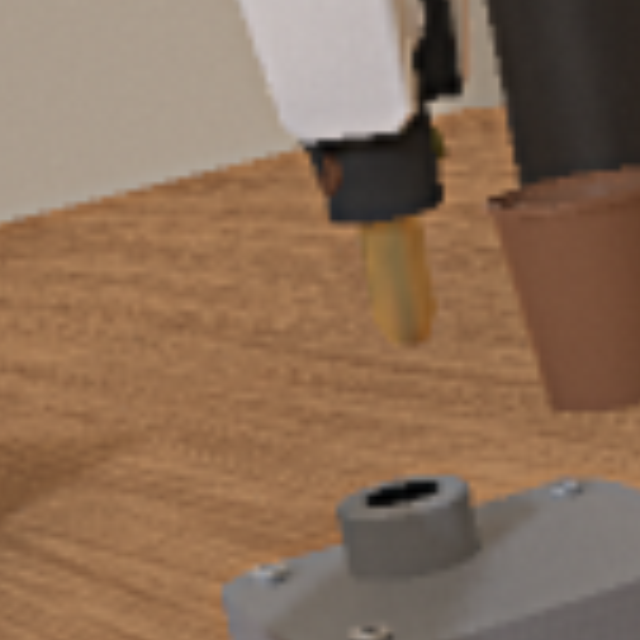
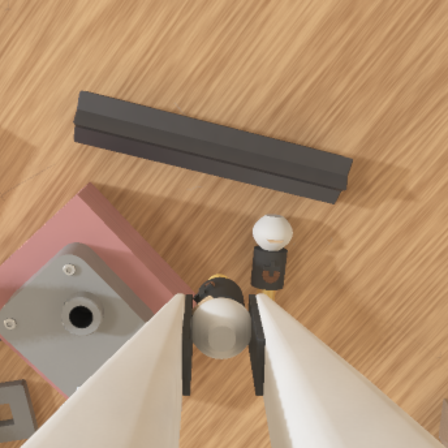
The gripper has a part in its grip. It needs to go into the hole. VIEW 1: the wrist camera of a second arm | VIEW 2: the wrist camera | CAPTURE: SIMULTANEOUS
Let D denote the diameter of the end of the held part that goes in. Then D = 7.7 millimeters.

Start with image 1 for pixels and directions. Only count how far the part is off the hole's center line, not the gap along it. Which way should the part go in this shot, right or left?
It should go left.
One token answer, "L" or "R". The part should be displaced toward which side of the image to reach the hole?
L
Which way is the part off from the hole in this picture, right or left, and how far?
Right, 4.0 mm
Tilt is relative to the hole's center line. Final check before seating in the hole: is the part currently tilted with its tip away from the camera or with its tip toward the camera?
It is tilted with its tip 4° away from the camera.
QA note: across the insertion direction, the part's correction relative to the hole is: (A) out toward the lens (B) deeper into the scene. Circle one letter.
A
